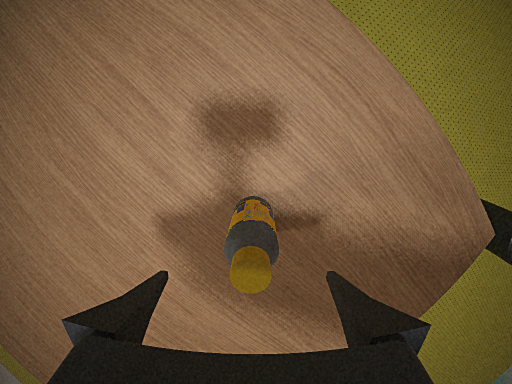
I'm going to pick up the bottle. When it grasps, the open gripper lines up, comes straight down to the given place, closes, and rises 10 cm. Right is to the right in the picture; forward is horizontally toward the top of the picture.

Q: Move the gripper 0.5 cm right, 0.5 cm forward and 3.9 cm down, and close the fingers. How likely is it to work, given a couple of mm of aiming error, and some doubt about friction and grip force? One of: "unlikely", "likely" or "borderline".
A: unlikely
